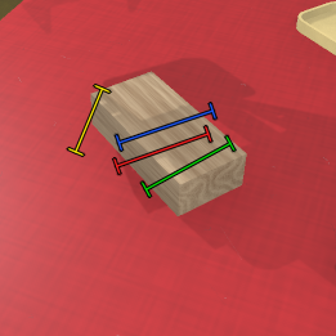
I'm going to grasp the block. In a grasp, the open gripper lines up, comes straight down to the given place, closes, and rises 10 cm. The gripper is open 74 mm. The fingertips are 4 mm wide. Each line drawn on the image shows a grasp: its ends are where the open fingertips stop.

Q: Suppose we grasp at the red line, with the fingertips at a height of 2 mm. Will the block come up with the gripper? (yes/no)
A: yes
